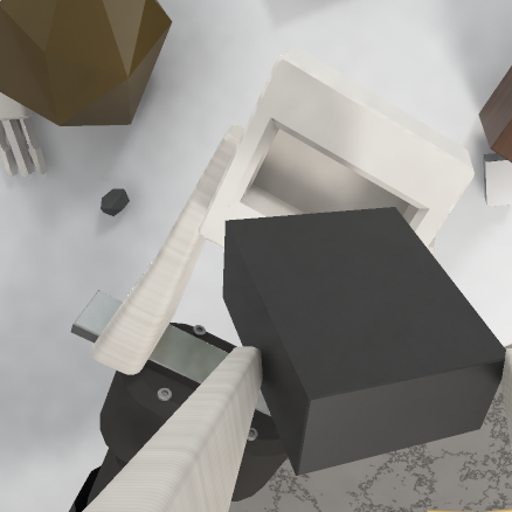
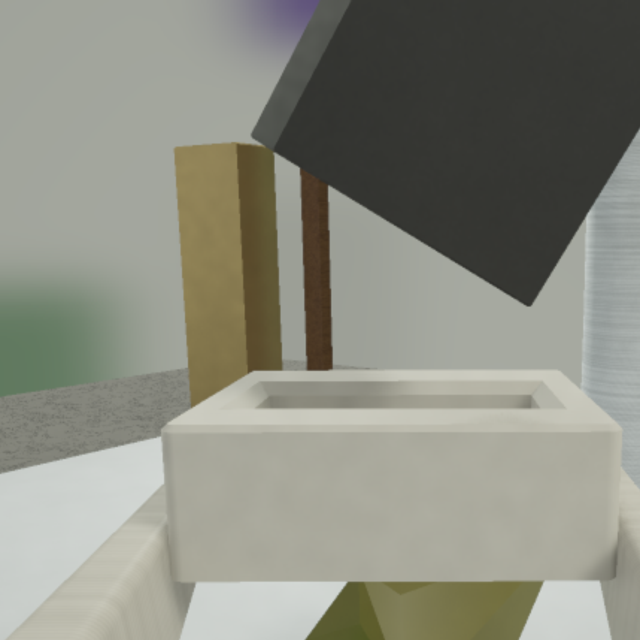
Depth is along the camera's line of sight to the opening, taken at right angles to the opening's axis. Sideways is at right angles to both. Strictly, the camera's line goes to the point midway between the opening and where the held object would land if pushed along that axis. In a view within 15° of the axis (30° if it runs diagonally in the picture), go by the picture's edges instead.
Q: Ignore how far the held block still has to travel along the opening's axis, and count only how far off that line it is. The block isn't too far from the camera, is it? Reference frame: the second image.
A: No, it isn't.
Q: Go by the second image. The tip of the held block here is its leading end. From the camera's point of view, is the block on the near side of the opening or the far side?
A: The near side.
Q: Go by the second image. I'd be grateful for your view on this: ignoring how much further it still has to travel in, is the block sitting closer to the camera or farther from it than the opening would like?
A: closer
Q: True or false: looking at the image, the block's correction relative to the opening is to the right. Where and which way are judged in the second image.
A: True
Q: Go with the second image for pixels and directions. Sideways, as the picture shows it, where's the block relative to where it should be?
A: Too far left
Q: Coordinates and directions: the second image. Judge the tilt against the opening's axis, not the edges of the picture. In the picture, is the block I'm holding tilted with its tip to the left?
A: Yes
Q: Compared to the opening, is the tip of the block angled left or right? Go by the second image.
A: Left.
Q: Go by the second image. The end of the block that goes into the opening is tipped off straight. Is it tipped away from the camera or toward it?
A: away
